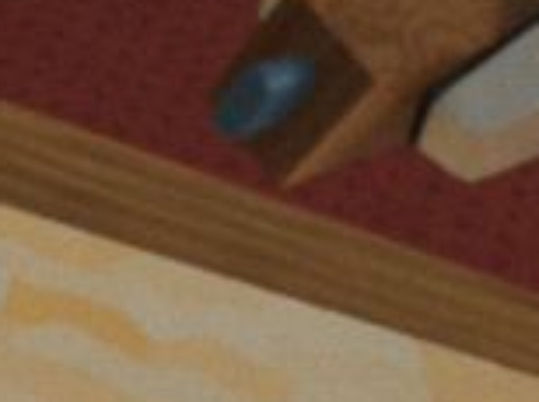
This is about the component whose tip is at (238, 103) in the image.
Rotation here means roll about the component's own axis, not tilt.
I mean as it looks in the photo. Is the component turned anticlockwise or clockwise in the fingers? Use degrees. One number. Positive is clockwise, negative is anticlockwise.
12
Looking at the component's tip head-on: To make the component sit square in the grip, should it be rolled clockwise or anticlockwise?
anticlockwise
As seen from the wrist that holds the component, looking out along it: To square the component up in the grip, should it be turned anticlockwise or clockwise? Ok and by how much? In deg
12° clockwise
